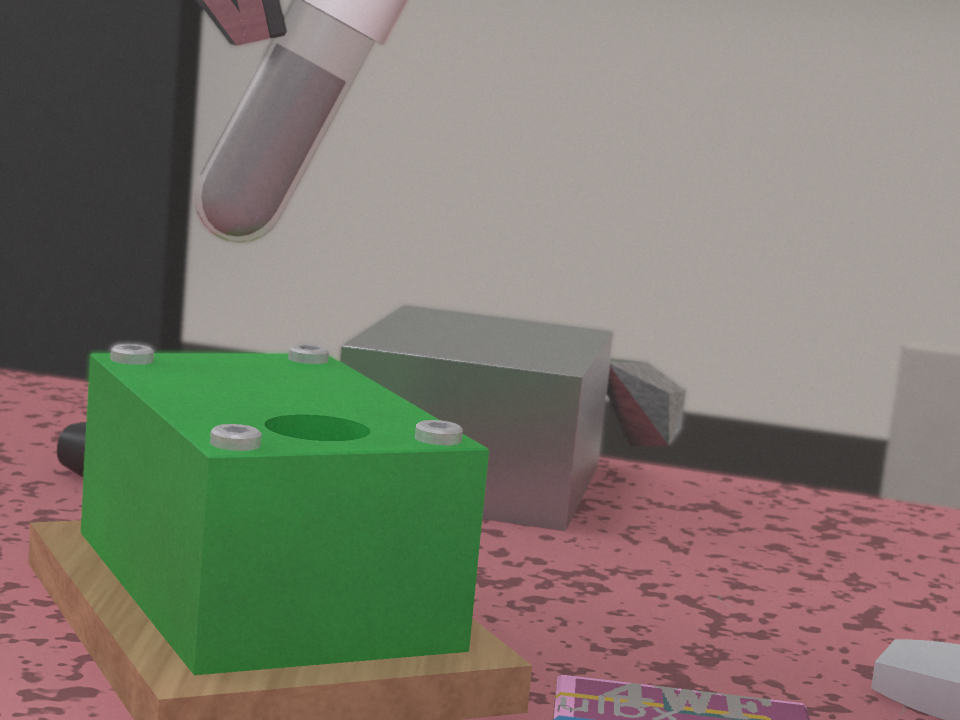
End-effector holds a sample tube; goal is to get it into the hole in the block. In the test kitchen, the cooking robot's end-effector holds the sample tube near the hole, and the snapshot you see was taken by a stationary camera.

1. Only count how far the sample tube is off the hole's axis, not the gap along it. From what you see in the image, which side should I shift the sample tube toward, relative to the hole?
The right

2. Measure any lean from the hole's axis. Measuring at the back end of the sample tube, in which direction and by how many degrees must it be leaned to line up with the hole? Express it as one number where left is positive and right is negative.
+24°

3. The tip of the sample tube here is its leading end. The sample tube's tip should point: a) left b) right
b

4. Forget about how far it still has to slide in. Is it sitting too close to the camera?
Yes

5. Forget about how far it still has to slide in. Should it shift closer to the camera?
No
